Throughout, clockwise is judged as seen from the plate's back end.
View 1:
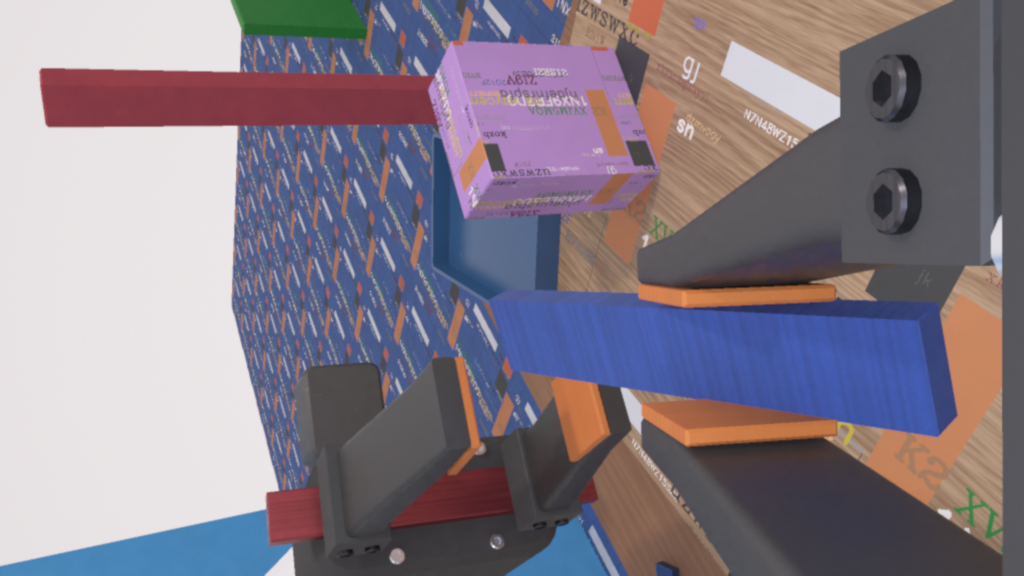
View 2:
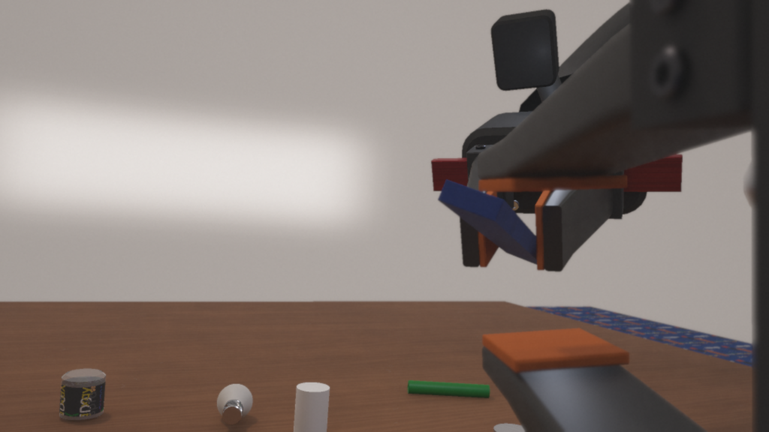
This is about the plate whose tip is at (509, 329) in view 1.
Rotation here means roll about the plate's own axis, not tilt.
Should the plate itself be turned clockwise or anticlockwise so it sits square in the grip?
clockwise
